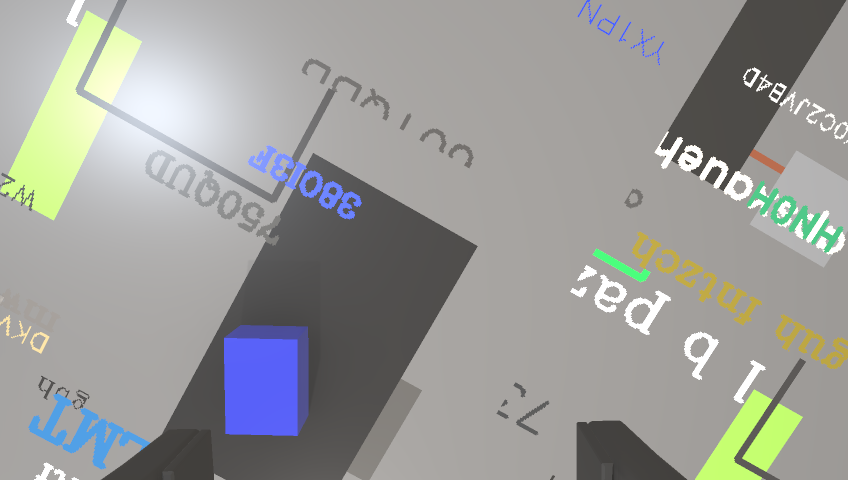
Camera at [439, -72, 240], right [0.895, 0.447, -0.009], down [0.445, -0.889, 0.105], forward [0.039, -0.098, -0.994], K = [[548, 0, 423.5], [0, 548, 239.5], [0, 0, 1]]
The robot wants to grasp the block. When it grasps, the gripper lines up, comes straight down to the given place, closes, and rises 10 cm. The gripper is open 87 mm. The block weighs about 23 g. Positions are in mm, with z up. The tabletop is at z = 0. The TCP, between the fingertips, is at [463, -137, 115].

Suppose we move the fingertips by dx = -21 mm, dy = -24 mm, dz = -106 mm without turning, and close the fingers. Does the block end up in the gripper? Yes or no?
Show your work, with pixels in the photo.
Open fingertips: [242, 372] and [441, 367]
Their height above the table: 9 mm
Way in: a finger hits the block at [230, 406].
Answer: No
